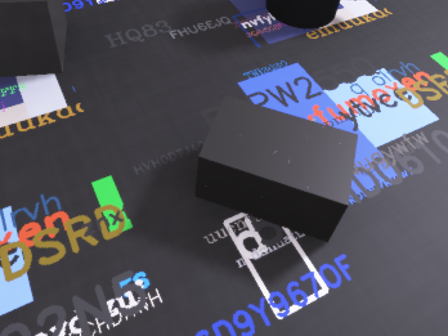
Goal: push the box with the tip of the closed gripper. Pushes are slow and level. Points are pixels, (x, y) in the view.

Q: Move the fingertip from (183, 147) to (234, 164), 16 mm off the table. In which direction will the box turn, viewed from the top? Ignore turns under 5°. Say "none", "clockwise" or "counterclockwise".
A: none
